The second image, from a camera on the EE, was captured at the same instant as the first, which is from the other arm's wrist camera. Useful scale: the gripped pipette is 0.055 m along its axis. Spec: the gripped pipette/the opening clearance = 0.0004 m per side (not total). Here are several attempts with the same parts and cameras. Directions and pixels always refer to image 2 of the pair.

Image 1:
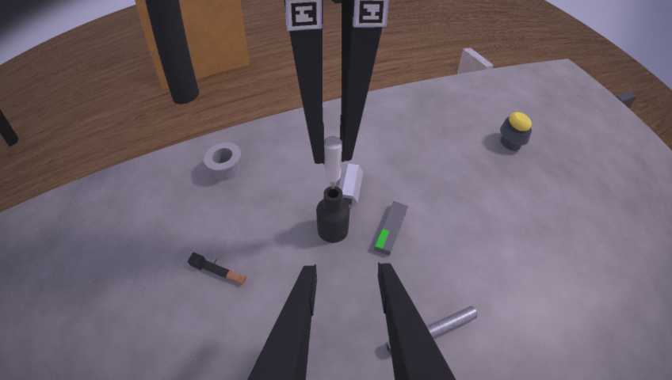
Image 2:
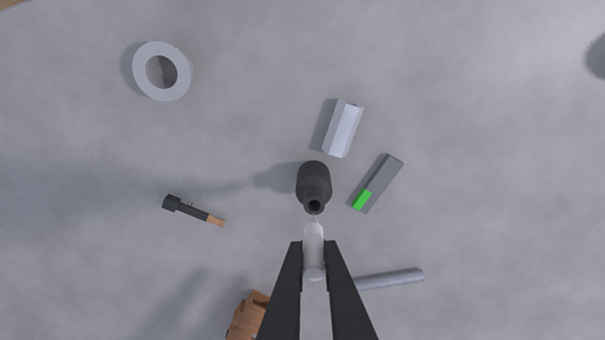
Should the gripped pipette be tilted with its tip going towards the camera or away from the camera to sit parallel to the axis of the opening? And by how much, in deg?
Away, 6°

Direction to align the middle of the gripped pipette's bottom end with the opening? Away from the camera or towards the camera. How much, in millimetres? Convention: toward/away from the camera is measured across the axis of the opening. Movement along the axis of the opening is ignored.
Towards, 2 mm

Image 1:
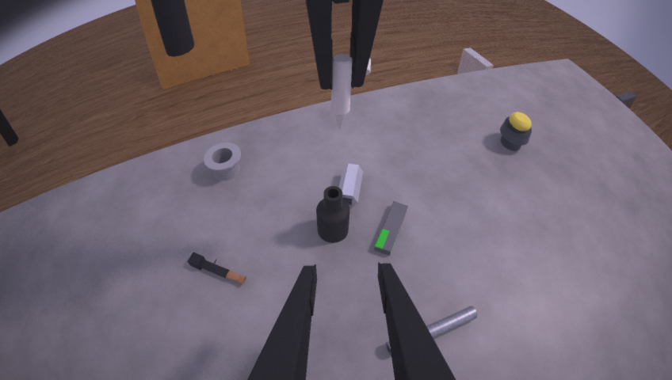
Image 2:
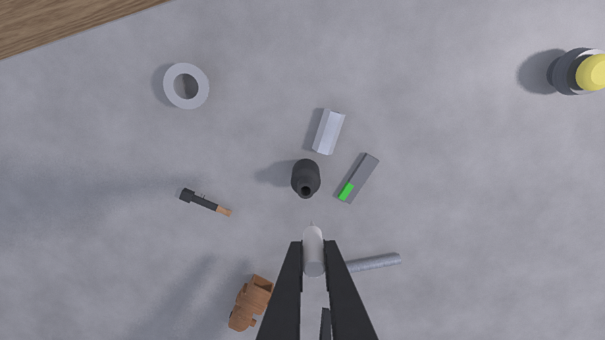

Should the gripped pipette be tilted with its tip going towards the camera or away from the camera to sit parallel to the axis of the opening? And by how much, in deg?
0°

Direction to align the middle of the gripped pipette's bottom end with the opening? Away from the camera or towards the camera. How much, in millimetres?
Away, 3 mm
